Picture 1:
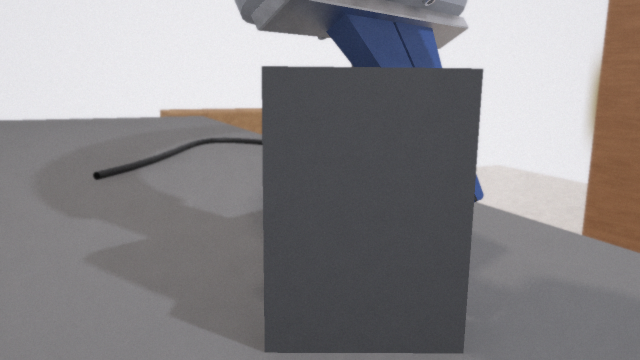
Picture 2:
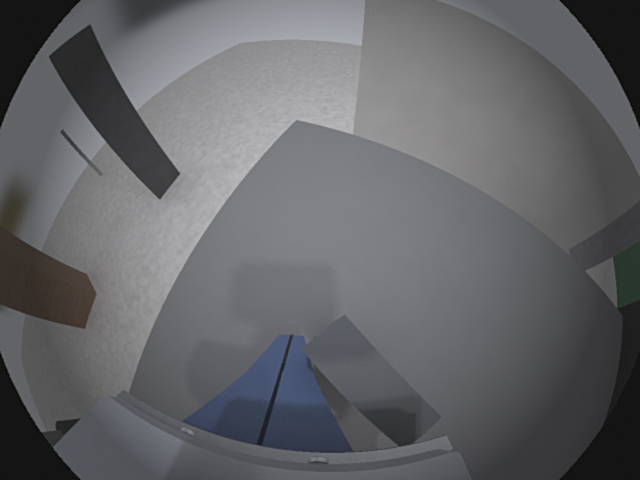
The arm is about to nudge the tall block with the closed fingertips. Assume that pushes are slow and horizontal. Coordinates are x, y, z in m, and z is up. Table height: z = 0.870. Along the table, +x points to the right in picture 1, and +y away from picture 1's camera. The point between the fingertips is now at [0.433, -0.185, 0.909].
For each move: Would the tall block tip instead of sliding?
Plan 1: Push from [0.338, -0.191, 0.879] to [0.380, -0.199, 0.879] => No.
